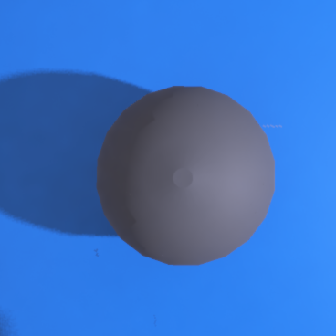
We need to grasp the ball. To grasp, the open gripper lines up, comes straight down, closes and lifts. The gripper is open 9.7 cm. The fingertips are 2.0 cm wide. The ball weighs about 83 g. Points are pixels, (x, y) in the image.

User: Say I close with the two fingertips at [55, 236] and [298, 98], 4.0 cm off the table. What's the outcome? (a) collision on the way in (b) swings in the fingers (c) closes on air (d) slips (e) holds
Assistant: e
